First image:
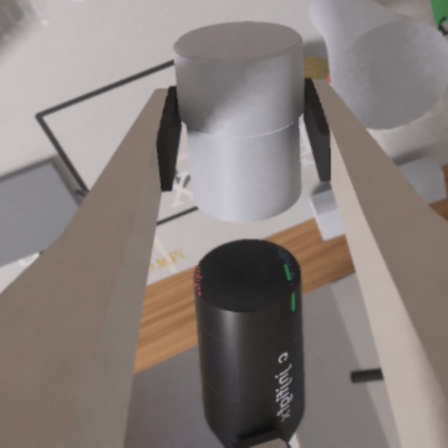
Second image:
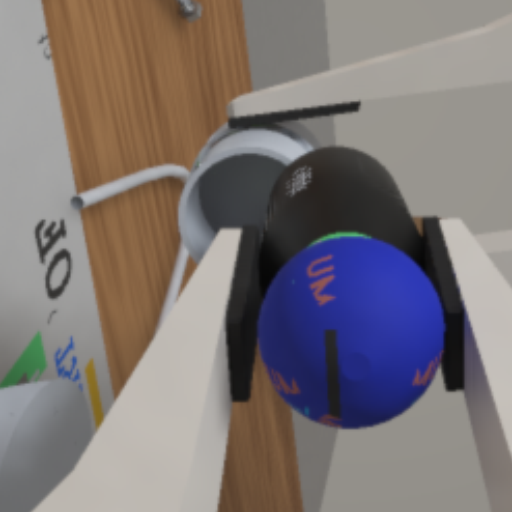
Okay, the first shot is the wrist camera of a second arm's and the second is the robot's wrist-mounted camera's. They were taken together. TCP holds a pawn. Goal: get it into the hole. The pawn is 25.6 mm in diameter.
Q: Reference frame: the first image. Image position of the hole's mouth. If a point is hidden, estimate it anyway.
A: (246, 188)
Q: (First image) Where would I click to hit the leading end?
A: (247, 270)
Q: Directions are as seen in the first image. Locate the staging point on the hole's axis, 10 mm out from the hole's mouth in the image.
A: (248, 222)
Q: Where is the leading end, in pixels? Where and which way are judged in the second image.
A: (335, 212)
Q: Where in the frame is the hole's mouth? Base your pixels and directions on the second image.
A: (249, 217)
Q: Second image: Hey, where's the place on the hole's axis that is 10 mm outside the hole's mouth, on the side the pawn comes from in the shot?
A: (245, 230)
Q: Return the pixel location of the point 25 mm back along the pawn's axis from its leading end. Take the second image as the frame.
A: (340, 248)
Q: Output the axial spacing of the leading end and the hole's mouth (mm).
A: 10.9
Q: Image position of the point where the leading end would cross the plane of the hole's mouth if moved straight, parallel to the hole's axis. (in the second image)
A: (334, 199)
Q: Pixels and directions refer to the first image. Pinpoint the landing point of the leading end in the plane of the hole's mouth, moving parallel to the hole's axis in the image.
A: (244, 230)
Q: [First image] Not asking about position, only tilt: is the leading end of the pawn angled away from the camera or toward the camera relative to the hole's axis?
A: Away
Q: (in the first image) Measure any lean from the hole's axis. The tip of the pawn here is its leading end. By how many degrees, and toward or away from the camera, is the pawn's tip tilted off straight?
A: 2 degrees, away from the camera.
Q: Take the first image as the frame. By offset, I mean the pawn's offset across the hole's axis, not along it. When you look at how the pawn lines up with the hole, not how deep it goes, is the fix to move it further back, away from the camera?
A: Yes
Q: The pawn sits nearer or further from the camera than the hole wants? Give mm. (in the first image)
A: Nearer, 17.4 mm.
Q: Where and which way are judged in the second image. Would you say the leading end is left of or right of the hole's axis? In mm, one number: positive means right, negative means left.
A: 17.1
